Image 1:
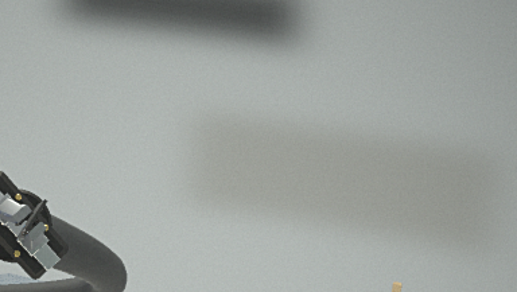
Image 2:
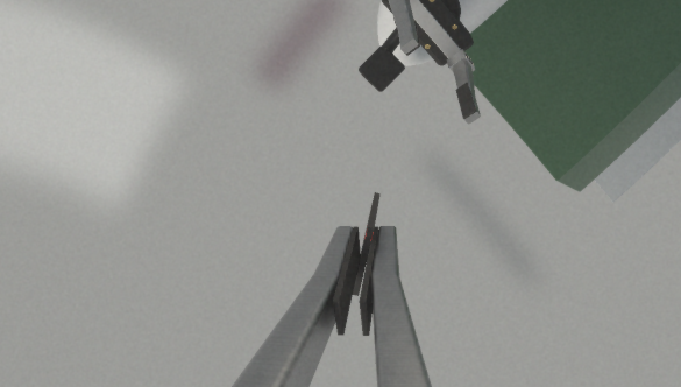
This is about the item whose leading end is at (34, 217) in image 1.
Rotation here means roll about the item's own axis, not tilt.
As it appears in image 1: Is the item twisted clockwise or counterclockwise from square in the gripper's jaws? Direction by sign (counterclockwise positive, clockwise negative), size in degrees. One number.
15
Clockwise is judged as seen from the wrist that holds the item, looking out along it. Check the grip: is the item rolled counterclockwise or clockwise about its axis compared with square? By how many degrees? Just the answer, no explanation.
Clockwise, 15°
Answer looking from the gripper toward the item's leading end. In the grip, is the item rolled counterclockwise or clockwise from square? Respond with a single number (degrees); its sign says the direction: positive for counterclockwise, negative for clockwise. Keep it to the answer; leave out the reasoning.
-15
